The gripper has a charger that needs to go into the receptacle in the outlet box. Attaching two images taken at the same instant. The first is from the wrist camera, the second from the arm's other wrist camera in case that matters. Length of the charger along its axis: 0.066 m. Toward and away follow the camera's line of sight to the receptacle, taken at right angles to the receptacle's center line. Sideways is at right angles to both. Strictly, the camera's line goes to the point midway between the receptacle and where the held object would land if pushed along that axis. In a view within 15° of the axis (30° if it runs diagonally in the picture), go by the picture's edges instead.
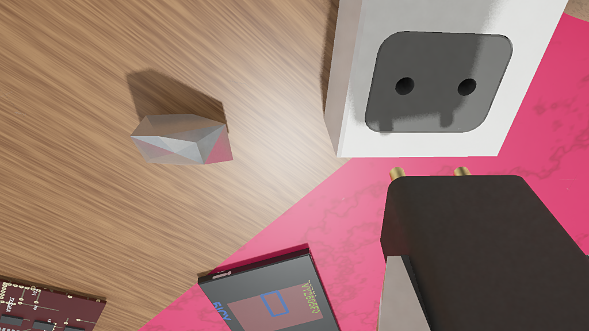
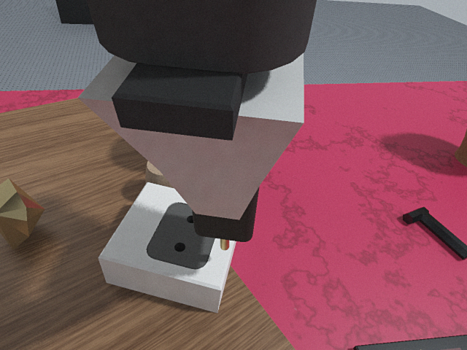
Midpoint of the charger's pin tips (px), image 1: (428, 171)
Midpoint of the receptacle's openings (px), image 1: (436, 86)
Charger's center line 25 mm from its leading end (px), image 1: (456, 229)
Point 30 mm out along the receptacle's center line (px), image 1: (486, 145)
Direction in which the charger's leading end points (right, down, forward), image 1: [0.00, -0.55, 0.83]
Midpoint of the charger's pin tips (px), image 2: (227, 229)
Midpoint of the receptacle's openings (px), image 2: (186, 232)
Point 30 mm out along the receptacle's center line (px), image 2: (186, 193)
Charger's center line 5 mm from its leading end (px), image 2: (228, 224)
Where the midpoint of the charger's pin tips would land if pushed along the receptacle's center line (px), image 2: (225, 243)
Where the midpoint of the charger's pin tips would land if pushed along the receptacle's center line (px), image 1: (414, 149)
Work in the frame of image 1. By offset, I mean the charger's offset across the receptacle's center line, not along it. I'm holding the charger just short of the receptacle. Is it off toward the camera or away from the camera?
It's off away from the camera.
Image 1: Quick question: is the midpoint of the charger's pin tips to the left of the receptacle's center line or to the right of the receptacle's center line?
Left
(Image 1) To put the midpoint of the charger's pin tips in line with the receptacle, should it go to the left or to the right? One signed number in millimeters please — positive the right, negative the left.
16
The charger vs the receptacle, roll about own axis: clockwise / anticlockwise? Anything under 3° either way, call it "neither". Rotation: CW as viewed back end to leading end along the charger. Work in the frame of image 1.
Anticlockwise
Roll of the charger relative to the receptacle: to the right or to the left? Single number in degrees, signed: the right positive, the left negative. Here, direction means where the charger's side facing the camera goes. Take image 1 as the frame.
-4
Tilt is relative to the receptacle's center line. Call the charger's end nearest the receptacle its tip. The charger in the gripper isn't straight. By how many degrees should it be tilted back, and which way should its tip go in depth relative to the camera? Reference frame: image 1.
7°, tip toward the camera
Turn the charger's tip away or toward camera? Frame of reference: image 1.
toward
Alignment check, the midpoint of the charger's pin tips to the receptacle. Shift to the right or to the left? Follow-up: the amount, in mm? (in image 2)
21 mm left
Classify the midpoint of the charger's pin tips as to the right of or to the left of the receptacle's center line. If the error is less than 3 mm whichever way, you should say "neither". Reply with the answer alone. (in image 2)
Right
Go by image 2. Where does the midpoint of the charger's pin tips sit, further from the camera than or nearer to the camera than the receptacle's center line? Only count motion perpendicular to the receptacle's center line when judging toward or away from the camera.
Nearer
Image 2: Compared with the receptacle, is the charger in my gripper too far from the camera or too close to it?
It's too close to the camera.
